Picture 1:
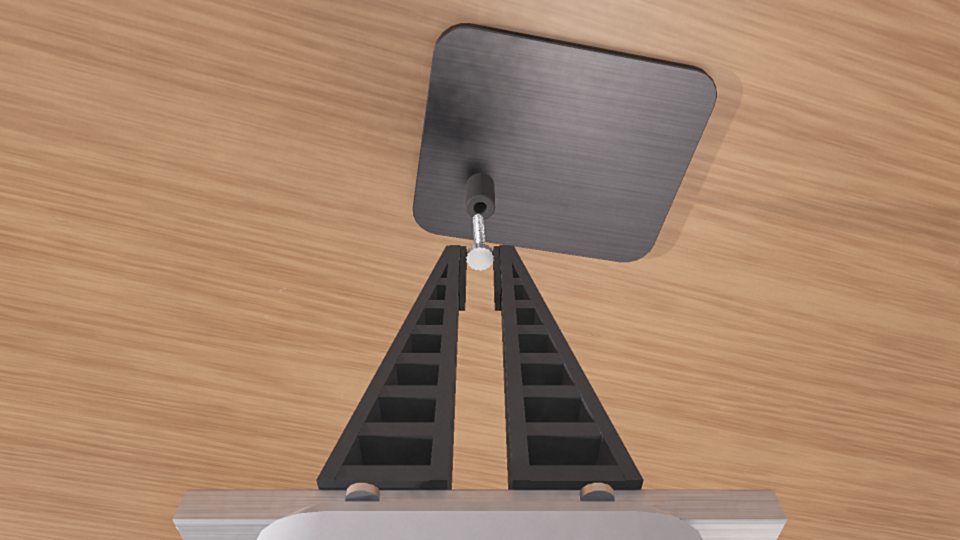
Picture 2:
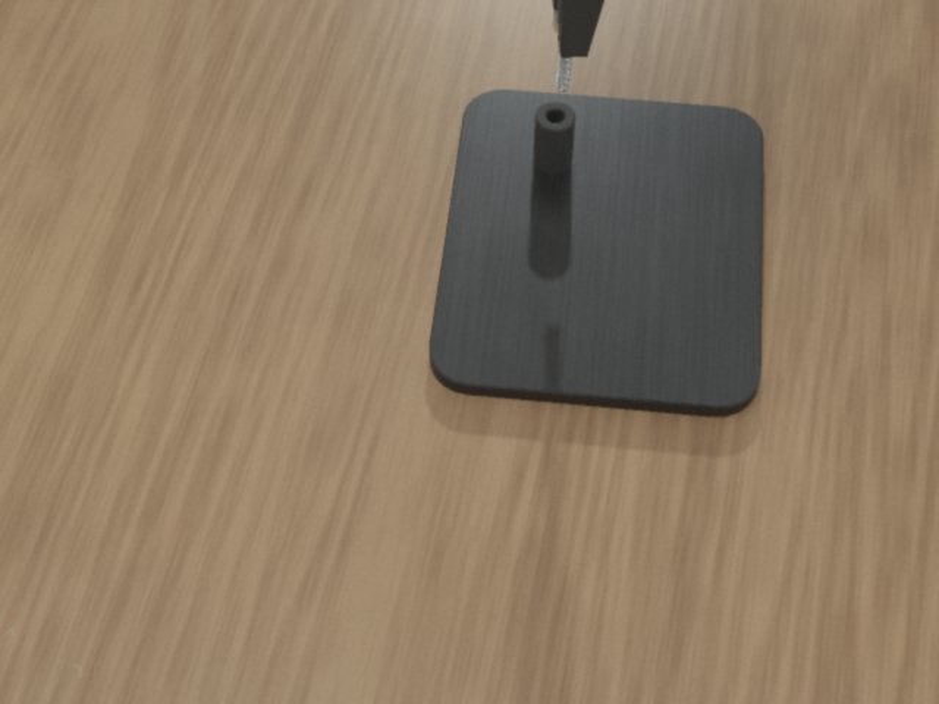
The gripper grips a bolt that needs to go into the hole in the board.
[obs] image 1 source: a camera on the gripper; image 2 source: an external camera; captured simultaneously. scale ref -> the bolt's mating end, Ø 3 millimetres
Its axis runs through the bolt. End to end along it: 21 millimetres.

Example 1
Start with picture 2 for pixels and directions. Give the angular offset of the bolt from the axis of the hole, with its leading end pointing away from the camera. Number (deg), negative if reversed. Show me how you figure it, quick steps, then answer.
Leading end at (562, 87)
10 mm back along its center line: (566, 55)
If it were straight, that would be at (564, 54)
The difference has a component of 0.8 px nearer to the camera
At about 3.42 px/mm, that's 0.8 / 3.42 = 0.2 mm
Its rear end leans asin(0.2 / 10) = 1° that way, so its leading end points further from the camera
Final answer: 1

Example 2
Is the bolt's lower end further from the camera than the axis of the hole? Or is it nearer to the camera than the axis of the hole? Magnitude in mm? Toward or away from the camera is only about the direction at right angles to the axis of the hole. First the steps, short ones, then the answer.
Picture 2: leading end at (562, 87), hole at (555, 115)
Picture 1: leading end at (478, 218), hole at (480, 208)
Let g be the gap along the axis, d the offset away from picture 2's camera, and s the offset to the right in picture 2
s ≈ 1.2 mm
In picture 2 it looks 6.0 mm out along the axis: 0.68 g + 0.73 d = 6.0
In picture 1 it looks -0.7 mm across the axis (right is positive): -0.99 d + 0.15 s = -0.7
Solving: g = 7.9 mm, d = 0.9 mm
Final answer: further, 0.9 mm
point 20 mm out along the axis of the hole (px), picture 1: (480, 245)
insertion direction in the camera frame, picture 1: [0.00, -0.60, 0.80]
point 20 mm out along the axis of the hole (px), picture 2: (559, 50)
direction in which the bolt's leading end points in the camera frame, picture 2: [-0.03, 0.55, 0.83]
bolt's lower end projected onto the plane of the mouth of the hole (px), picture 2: (560, 112)
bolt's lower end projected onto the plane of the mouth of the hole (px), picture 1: (478, 204)

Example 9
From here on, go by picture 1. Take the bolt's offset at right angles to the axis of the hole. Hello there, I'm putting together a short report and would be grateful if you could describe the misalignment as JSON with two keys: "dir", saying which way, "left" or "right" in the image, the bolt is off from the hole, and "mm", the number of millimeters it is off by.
{"dir": "left", "mm": 0.7}

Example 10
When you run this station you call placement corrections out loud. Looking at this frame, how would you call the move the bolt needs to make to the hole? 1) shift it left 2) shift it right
2
